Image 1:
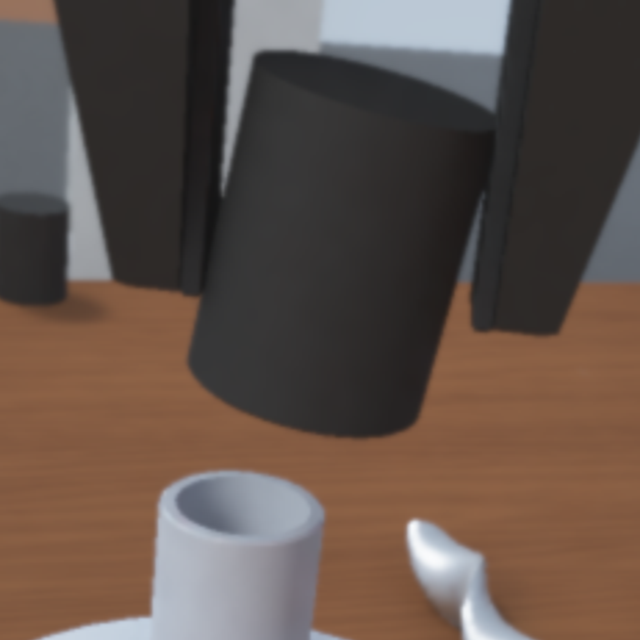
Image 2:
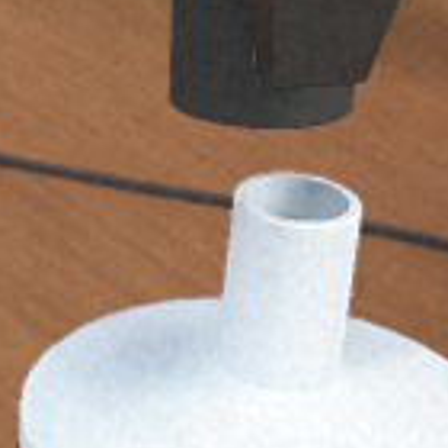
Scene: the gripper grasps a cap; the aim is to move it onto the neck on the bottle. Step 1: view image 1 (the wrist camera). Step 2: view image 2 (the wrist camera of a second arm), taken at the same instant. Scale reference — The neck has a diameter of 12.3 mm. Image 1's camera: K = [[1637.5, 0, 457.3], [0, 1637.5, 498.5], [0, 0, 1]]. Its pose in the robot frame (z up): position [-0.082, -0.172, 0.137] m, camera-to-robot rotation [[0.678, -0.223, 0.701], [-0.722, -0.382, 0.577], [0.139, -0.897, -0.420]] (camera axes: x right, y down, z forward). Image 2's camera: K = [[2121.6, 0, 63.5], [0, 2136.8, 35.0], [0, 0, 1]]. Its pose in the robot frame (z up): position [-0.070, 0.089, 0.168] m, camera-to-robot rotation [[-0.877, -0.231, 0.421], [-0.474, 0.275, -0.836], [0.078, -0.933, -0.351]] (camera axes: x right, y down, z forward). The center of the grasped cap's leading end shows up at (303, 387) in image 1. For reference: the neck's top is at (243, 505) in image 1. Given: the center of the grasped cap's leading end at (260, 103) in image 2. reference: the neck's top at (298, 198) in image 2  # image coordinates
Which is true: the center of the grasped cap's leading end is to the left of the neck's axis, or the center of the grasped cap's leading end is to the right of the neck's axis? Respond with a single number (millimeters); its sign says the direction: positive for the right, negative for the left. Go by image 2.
-4.7

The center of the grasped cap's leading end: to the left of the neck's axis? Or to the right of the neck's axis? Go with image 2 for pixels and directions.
left

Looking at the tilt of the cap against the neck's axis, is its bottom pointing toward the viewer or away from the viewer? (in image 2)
toward

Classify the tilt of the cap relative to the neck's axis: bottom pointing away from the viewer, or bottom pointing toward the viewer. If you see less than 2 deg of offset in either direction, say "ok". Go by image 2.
toward

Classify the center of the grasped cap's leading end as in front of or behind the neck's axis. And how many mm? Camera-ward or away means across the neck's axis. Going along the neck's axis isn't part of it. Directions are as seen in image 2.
1.7 mm behind

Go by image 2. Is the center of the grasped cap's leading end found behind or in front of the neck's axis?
behind
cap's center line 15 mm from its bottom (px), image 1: (351, 197)
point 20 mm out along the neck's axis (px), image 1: (267, 249)
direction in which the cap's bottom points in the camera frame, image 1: [-0.26, 0.88, 0.39]
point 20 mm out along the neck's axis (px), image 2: (323, 3)
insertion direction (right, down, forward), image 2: [-0.08, 0.93, 0.35]
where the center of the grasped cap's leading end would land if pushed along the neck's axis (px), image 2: (251, 184)
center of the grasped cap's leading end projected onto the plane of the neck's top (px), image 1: (292, 490)
